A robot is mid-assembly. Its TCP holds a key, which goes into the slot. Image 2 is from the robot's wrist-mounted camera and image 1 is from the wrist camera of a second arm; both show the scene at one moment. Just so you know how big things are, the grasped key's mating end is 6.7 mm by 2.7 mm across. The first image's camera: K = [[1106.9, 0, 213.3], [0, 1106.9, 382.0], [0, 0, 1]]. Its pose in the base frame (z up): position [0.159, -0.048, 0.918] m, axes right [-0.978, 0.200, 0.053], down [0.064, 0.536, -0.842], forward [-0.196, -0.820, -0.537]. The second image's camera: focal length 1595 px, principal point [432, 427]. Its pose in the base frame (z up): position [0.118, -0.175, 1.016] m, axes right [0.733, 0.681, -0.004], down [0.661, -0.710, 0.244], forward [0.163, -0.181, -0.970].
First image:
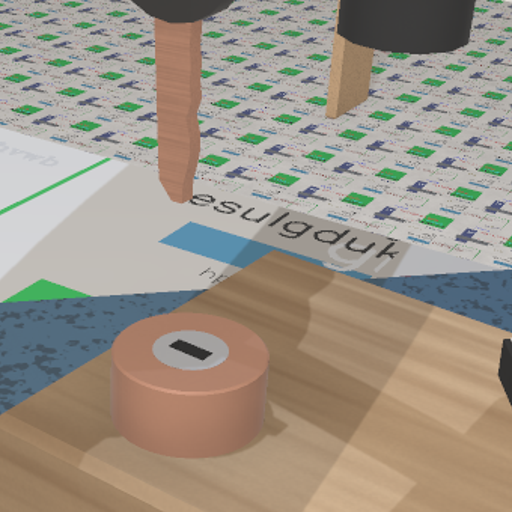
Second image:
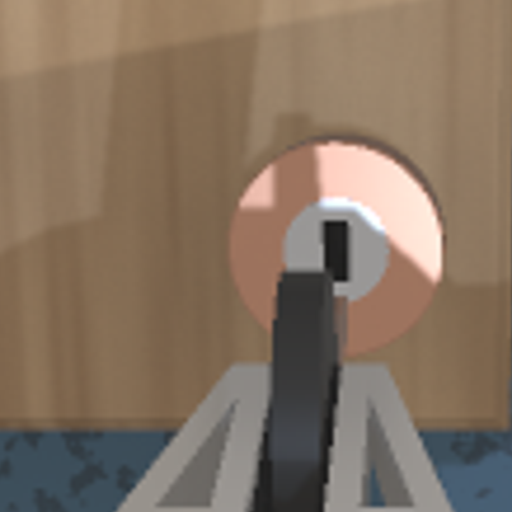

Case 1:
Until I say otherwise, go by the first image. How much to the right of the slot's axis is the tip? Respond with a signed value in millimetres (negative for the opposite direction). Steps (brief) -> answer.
Tip at [182, 199], slot at [190, 349]
Gap along the axis ≈ 26.7 mm
Pushed straight in, it lands at [176, 349]
Its miss has a component of 14.6 px to the left
Scale that way ≈ 6.03 px/mm
Offset = 14.6 / 6.03 = 2.4 mm
Answer: -2.4

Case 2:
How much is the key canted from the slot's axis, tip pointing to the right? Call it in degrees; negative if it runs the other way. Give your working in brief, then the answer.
Tip at [182, 199]
20 mm back along its center line: [179, 68]
If it were straight, that would be at [187, 69]
The difference has a component of 7.6 px to the left
At about 6.98 px/mm, that's 7.6 / 6.98 = 1.1 mm
Its rear end leans asin(1.1 / 20) = 3° that way, so its tip points to the right
Answer: 3

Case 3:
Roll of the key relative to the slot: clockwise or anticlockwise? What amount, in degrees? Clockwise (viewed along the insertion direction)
0°

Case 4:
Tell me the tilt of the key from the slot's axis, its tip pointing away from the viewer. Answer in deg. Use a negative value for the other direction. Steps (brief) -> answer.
Tip at [182, 199]
20 mm back along its center line: [179, 68]
If it were straight, that would be at [187, 69]
The difference has a component of 1.4 px away from the viewer
At about 2.09 px/mm, that's 1.4 / 2.09 = 0.7 mm
Its rear end leans asin(0.7 / 20) = 2° that way, so its tip points toward the viewer
Answer: -2

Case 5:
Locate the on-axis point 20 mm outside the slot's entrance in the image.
[196, 240]

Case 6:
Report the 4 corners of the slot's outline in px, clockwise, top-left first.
[167, 346], [179, 339], [213, 353], [202, 361]

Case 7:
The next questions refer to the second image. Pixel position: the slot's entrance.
[336, 251]

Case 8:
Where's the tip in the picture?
[334, 304]

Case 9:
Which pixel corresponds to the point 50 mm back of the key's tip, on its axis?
[296, 460]

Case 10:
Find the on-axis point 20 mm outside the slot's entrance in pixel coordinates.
[324, 276]

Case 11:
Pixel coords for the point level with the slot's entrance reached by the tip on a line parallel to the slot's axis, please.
[348, 266]

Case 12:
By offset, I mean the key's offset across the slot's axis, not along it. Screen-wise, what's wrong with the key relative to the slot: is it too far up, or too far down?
It's too far down on the screen.
